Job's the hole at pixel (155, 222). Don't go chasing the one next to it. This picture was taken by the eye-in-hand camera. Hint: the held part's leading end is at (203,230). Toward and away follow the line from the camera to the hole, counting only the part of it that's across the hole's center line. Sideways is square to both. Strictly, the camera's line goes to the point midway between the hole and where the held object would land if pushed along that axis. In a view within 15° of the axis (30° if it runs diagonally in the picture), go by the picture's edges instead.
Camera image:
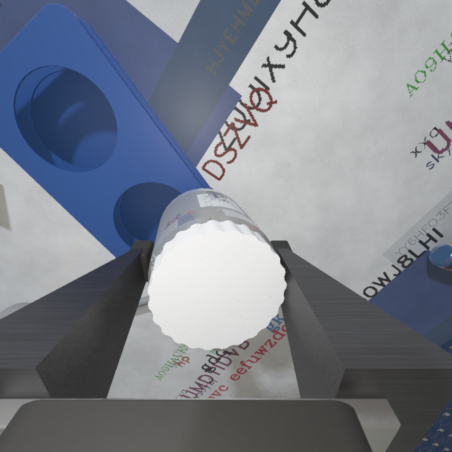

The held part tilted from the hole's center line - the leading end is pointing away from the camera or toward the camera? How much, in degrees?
away, 7°

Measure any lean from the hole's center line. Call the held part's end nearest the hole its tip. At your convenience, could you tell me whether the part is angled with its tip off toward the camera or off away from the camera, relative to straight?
Away

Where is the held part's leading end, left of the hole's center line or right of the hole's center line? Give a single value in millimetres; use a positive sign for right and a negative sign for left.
34.2

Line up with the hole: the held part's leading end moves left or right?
left

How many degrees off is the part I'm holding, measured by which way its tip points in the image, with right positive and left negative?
-6°

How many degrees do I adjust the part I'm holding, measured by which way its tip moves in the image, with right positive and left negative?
6°
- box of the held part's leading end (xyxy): [162, 191, 241, 265]
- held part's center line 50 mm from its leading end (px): (212,263)
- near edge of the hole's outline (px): (166,184)
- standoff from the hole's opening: 14.8 mm
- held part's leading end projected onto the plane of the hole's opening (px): (204,221)
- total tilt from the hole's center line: 9°
